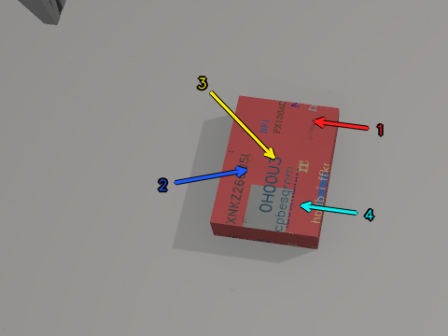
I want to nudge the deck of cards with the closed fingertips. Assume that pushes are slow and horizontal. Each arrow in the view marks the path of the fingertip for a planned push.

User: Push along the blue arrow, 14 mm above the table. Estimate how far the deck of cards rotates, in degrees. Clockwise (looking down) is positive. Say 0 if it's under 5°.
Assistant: 0
